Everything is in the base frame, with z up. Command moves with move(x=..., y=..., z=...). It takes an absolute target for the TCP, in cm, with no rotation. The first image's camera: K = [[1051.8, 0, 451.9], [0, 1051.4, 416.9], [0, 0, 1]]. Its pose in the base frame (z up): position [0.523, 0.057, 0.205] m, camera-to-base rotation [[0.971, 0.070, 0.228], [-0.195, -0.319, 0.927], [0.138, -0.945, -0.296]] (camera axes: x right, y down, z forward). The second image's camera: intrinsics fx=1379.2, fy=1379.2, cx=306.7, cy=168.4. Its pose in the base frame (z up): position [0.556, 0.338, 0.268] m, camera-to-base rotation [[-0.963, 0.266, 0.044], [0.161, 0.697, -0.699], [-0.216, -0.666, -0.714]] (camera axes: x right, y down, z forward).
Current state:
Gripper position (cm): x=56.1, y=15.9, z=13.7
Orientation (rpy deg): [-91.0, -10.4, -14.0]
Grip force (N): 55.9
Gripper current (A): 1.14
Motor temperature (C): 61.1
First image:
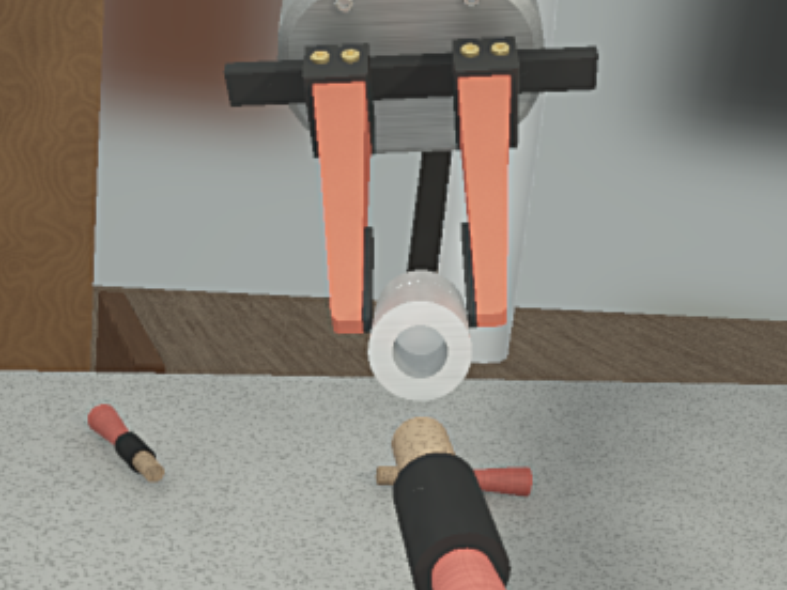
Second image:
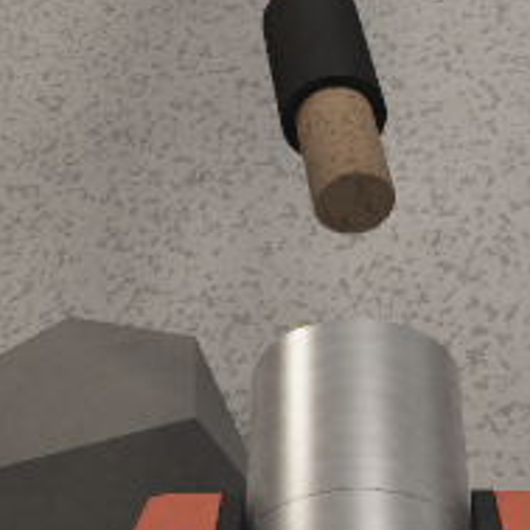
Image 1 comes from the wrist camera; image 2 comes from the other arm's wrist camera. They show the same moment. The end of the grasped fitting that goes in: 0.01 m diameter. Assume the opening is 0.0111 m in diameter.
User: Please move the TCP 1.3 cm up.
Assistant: move(x=56.1, y=15.9, z=15.0)
